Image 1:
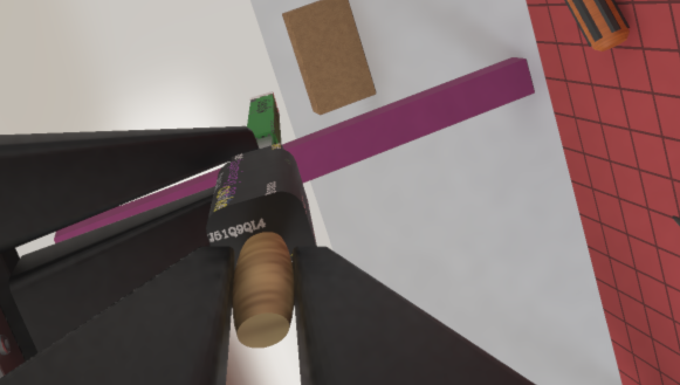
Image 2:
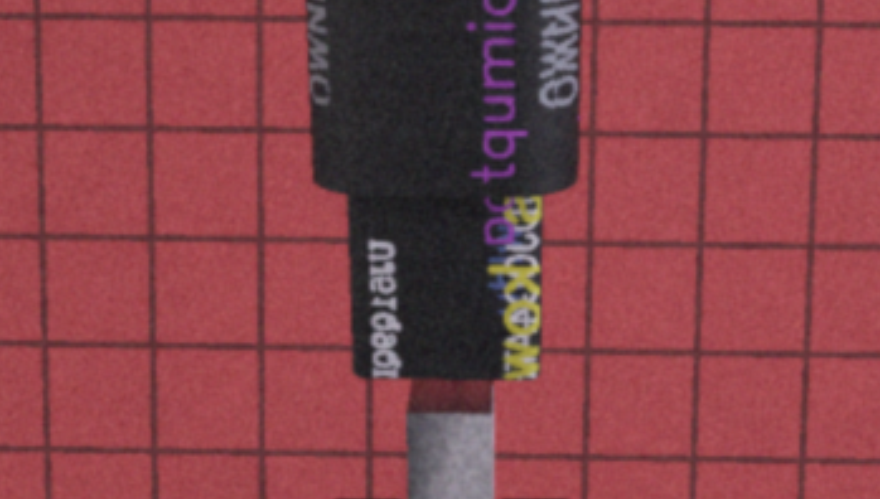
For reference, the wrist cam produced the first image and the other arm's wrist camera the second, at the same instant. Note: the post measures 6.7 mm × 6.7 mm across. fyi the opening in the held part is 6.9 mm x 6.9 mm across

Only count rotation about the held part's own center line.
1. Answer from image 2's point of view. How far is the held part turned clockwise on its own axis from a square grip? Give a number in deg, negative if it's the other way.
-17

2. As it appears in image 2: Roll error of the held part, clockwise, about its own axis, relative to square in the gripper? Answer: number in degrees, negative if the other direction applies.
-17
